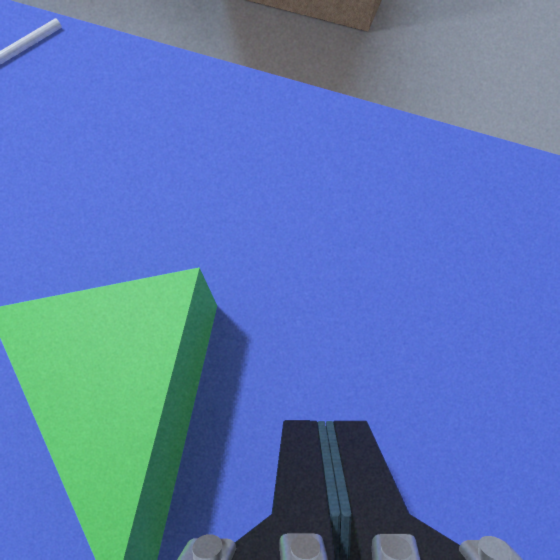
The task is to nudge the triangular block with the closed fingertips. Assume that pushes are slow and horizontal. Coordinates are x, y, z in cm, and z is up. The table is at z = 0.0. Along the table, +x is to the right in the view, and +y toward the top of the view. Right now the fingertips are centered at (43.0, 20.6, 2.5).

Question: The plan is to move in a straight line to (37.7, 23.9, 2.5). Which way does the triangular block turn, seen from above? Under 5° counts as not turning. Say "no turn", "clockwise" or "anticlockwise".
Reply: anticlockwise

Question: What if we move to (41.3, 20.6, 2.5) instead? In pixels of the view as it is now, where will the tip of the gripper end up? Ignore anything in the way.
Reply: (258, 447)

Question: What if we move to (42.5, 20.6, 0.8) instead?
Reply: (304, 447)
